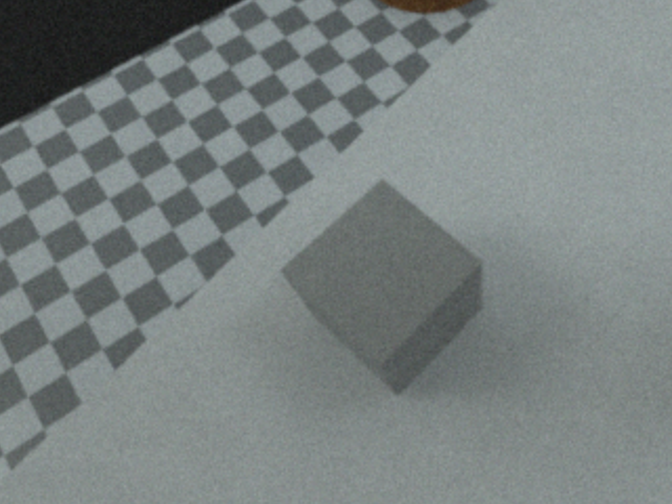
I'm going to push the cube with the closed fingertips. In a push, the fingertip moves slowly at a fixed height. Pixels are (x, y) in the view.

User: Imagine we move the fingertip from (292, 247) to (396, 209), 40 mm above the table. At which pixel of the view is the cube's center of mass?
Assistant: (390, 291)

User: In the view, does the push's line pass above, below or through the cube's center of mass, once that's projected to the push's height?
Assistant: Above it

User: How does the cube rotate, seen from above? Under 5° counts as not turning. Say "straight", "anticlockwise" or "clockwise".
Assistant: clockwise
